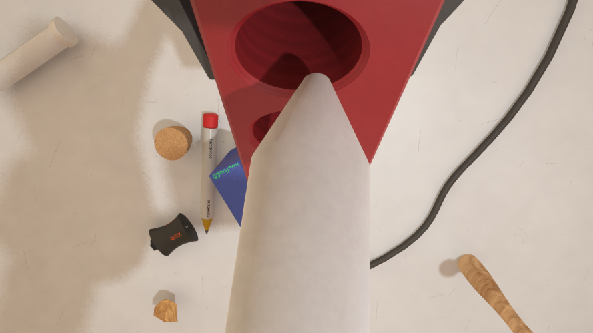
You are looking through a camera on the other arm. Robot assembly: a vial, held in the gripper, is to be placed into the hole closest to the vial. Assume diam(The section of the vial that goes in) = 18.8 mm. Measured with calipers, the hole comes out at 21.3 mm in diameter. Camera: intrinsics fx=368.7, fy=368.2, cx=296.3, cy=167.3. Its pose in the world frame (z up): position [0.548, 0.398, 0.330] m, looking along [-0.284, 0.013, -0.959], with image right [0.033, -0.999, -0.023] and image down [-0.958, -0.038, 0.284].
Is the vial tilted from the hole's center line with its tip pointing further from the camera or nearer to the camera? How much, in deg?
Further, 1 degree
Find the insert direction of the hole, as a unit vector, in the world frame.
[0.76, 0.04, -0.65]
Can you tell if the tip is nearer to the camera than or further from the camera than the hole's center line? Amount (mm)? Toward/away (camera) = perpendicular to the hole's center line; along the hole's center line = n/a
Further, 4.7 mm
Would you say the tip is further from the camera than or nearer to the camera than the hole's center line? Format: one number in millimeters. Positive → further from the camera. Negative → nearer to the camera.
4.7
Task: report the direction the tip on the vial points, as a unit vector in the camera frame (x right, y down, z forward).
[0.09, -0.91, 0.41]
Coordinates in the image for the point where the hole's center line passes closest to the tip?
(298, 64)
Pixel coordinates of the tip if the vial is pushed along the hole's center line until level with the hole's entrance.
(316, 75)
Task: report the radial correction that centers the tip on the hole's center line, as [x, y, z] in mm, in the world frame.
[2.9, 3.3, 3.6]
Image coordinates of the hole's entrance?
(298, 57)
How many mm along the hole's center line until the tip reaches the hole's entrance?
1.4 mm
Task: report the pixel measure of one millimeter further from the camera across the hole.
4.0
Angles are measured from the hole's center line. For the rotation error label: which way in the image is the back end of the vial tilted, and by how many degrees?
Left, 5°
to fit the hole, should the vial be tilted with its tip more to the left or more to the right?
left
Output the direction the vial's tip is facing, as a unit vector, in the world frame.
[0.76, -0.05, -0.65]
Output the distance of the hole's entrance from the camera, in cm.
6.5 cm
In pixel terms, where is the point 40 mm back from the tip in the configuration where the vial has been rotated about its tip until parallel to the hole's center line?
(321, 325)
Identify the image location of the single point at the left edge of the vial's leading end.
(303, 80)
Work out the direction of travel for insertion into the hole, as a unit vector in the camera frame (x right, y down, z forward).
[0.00, -0.91, 0.41]
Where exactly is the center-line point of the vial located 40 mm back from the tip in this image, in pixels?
(297, 324)
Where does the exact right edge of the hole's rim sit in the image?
(361, 56)
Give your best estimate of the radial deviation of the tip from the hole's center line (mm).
5.6 mm
